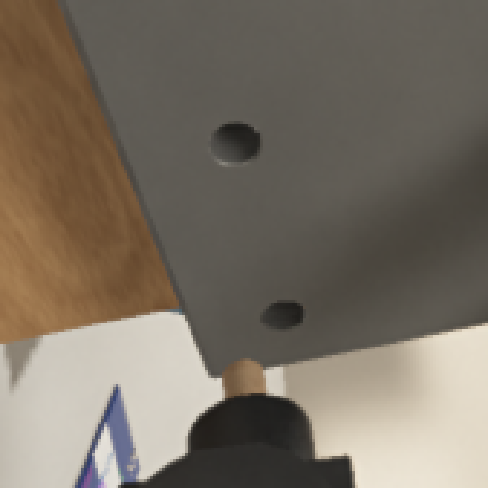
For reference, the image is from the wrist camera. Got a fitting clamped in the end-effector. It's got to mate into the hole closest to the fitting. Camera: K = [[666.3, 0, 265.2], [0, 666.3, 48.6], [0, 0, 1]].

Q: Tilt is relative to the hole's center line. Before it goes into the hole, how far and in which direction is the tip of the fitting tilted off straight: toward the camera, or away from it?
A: 7° away from the camera
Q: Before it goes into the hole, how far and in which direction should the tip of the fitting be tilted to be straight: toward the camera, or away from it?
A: 7° toward the camera
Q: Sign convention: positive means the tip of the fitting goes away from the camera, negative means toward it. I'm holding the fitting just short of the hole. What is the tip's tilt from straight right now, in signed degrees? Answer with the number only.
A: 7
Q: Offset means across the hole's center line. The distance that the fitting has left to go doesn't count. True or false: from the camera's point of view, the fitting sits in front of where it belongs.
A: True
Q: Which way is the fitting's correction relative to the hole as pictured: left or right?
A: Right
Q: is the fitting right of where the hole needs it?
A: no
